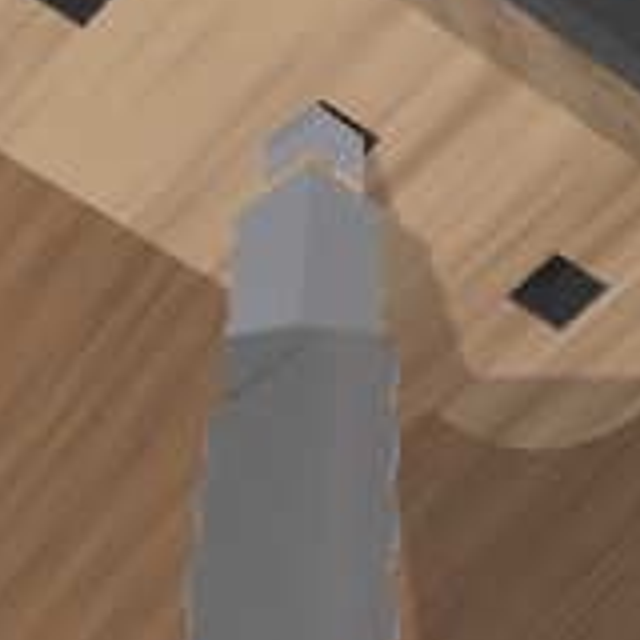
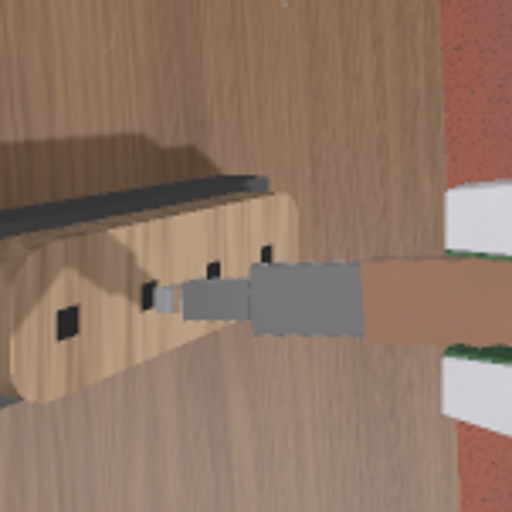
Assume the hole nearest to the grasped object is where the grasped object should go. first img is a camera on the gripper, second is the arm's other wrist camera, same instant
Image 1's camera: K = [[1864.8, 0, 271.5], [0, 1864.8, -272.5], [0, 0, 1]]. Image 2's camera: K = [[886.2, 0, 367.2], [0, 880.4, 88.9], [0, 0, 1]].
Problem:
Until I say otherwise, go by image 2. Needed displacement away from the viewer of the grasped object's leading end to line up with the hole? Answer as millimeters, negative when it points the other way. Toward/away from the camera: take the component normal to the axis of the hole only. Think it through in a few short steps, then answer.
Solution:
Image 2: tip at [162, 299], hole at [149, 295]
Image 1: tip at [315, 136], hole at [327, 144]
Let g be the gap along the axis, d the offset away from image 2's camera, and s the offset downward in image 2
s ≈ 0.3 mm
In image 2 it looks 2.0 mm out along the axis: 0.79 g + 0.61 d = 2.0
In image 1 it looks -0.4 mm out along the axis: 0.62 g - 0.67 d - 0.41 s = -0.4
Solving: g = 1.3 mm, d = 1.6 mm
Final answer: -1.6
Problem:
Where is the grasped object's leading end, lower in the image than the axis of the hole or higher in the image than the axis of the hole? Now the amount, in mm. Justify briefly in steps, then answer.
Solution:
Tip at [162, 299], hole at [149, 295]
Gap along the axis ≈ 1.3 mm
Pushed straight in, it lands at [155, 298]
Its miss has a component of 1.8 px toward the bottom of the picture
Scale that way ≈ 6.62 px/mm
Offset = 1.8 / 6.62 = 0.3 mm
Final answer: Lower, 0.3 mm
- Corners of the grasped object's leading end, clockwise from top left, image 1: [266, 136], [313, 99], [364, 137], [317, 173]
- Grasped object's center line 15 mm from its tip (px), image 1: [302, 354]
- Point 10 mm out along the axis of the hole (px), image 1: [334, 268]
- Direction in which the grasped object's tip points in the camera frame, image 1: [0.06, -0.50, 0.86]
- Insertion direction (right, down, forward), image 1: [-0.01, -0.43, 0.90]
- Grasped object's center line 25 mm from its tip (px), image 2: [302, 298]
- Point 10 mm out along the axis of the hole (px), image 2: [203, 302]
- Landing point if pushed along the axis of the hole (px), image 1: [314, 122]
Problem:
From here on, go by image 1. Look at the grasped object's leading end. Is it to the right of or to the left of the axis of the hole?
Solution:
Left
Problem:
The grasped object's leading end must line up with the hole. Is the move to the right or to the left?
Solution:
Right
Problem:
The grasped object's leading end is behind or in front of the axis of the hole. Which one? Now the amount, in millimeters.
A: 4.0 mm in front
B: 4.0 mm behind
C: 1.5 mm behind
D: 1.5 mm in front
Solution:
D
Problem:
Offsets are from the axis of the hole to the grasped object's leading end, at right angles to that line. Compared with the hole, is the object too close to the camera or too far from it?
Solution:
Too close
